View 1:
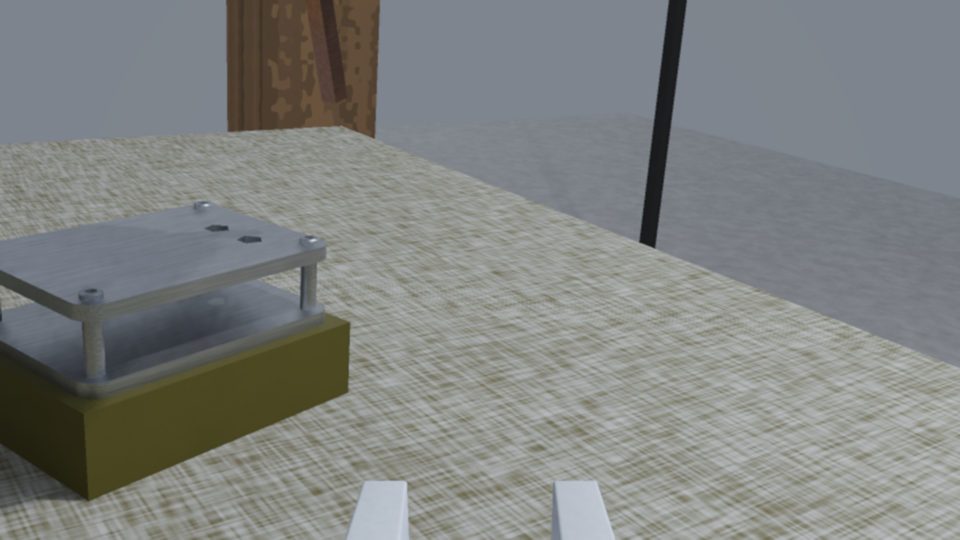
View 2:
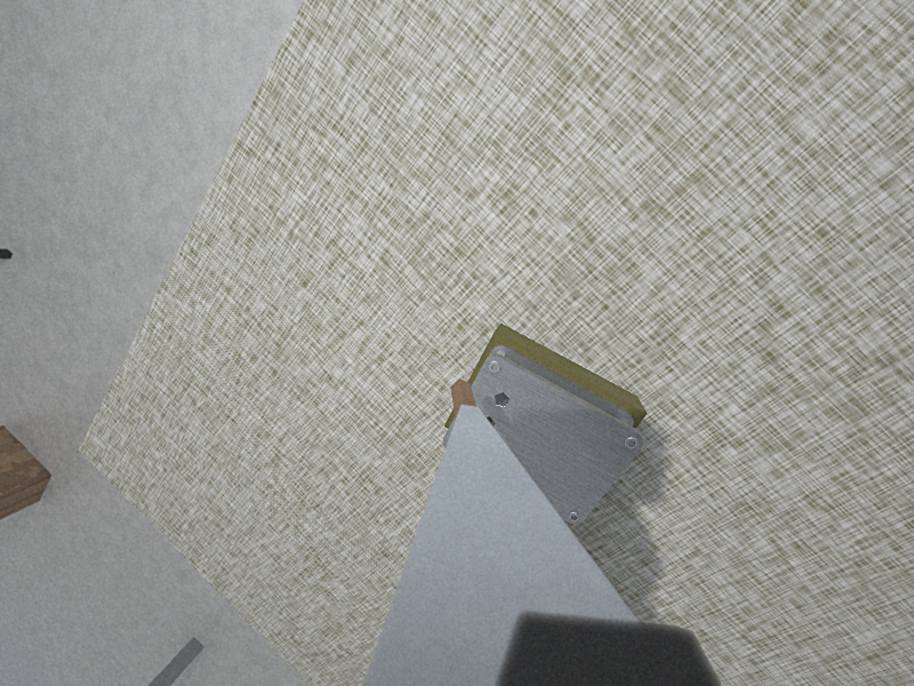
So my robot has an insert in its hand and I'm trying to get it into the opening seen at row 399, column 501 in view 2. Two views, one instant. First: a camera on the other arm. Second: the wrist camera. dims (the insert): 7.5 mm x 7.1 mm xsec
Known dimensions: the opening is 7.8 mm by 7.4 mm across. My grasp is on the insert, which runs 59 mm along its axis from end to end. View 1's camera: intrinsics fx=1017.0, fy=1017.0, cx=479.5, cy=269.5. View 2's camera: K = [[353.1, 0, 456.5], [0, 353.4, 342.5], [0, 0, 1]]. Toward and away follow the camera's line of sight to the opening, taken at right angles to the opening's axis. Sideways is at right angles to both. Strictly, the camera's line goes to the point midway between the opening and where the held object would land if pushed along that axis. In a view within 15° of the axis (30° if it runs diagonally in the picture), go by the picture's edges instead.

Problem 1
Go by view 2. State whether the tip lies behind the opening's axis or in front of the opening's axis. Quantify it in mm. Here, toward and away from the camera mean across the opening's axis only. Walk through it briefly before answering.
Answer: View 2: tip at (460, 387), opening at (501, 399)
View 1: tip at (334, 97), opening at (249, 239)
Let g be the gap along the axis, d the offset away from view 2's camera, and s the offset to the right in view 2
s ≈ -18.1 mm
In view 2 it looks 1.2 mm out along the axis: 0.41 g + 0.91 d + 0.11 s = 1.2
In view 1 it looks 41.7 mm out along the axis: 0.96 g + 0.21 d - 0.2 s = 41.7
Solving: g = 43.2 mm, d = -15.9 mm
So: In front, 15.9 mm
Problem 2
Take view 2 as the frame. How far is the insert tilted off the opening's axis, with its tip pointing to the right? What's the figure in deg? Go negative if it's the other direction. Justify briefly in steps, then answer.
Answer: Tip at (460, 387)
10 mm back along its center line: (463, 399)
If it were straight, that would be at (453, 397)
The difference has a component of 9.2 px to the right
At about 2.82 px/mm, that's 9.2 / 2.82 = 3.3 mm
Its back end leans asin(3.3 / 10) = 19° that way, so its tip points to the left
So: -19
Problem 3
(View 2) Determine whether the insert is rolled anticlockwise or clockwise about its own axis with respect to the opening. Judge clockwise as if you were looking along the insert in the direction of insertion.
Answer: Anticlockwise
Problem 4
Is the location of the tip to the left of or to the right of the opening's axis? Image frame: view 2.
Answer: Left
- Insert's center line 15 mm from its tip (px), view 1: (326, 50)
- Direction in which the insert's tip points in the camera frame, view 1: [0.06, 0.80, 0.59]
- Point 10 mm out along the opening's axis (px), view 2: (498, 407)
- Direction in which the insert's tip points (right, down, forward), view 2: [-0.08, -0.30, 0.95]
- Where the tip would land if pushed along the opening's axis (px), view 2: (482, 356)
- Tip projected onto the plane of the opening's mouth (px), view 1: (330, 239)
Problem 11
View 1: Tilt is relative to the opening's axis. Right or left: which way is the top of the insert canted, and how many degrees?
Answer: Left, 10 degrees
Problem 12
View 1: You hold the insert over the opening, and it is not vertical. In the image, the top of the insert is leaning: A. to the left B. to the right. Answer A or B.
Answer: A
